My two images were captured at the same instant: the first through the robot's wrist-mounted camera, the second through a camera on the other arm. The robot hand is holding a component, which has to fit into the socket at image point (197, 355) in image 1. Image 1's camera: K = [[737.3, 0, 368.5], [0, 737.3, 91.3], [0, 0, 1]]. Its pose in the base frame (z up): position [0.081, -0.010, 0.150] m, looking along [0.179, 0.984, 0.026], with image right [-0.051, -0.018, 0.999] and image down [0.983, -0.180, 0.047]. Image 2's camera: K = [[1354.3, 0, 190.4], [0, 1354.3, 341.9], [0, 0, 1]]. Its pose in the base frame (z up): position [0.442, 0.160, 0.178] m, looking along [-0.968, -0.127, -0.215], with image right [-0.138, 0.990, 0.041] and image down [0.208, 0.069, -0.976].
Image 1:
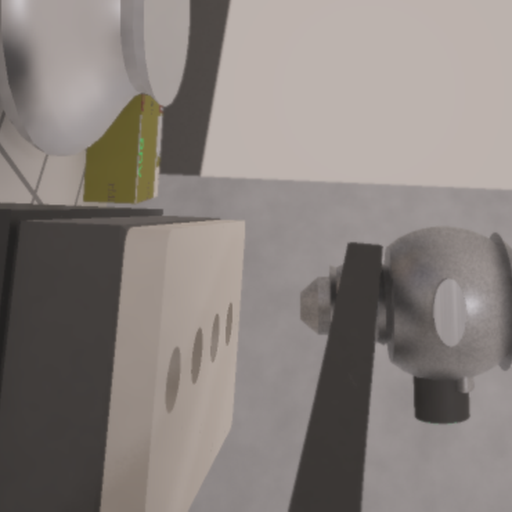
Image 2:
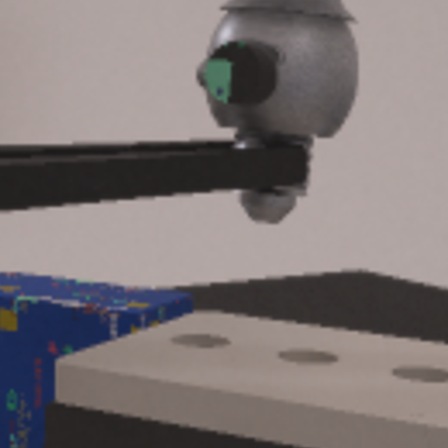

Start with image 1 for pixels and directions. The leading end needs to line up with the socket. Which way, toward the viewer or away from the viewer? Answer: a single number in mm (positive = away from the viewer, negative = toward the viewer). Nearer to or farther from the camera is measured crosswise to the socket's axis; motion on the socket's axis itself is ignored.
20

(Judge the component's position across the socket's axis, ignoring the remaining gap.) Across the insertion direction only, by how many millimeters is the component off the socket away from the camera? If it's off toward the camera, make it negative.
-20 mm

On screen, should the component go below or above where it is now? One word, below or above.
below

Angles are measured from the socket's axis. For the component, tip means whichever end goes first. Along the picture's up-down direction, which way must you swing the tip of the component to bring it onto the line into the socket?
Upward

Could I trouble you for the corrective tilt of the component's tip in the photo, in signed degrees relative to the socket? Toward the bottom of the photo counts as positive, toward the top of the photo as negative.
-4°

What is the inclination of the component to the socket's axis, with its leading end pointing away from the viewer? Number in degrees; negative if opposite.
-1

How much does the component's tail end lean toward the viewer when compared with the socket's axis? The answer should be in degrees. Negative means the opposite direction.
-1
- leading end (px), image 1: (300, 306)
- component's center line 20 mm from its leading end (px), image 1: (393, 303)
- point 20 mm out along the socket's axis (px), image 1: (282, 358)
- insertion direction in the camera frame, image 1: [-1.00, -0.05, -0.03]
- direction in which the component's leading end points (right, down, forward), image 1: [-1.00, 0.01, -0.07]
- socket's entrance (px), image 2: (308, 356)
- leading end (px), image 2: (265, 221)
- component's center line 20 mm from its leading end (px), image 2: (275, 127)
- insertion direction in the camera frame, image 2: [-0.04, 0.98, 0.22]
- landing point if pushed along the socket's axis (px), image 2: (259, 333)
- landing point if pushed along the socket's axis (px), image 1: (186, 301)

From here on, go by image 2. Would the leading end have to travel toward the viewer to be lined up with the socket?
yes
